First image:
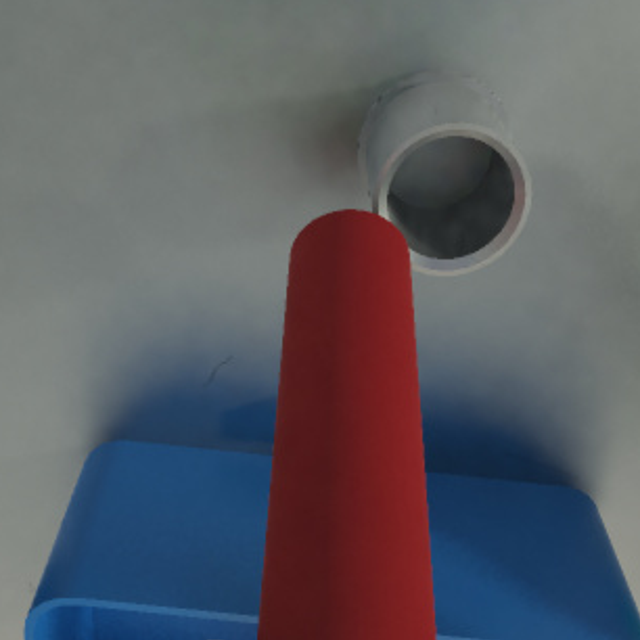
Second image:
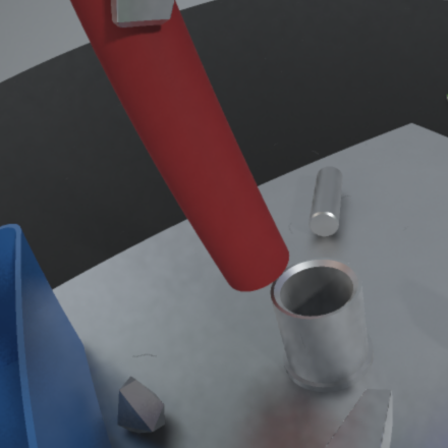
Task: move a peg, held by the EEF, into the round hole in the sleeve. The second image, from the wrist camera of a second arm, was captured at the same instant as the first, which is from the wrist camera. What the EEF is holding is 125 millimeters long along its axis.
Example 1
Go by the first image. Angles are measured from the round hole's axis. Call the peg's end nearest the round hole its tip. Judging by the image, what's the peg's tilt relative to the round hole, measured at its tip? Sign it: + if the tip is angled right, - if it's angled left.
4°

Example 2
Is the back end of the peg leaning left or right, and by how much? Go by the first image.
Left, 4°

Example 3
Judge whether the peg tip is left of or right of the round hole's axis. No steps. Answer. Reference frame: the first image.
Left

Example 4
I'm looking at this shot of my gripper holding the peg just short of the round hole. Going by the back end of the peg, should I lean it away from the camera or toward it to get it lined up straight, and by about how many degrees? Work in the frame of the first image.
Toward the camera, 12°

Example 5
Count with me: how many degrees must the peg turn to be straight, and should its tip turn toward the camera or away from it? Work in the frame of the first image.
12 degrees, away from the camera.

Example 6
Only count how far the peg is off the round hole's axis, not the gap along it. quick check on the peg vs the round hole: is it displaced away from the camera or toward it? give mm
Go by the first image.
away from the camera, 6.3 mm

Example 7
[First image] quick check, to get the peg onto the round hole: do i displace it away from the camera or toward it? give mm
toward the camera, 6.3 mm
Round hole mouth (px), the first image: [451, 203]
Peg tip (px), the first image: [349, 261]
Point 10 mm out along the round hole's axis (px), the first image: [456, 219]
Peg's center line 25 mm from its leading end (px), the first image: [348, 334]
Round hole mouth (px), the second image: [315, 286]
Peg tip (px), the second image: [257, 264]
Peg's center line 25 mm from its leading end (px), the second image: [230, 216]
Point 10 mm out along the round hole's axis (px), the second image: [312, 264]
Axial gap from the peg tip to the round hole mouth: 4.2 mm
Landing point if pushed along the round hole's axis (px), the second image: [259, 273]
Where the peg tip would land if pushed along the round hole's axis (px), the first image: [348, 254]
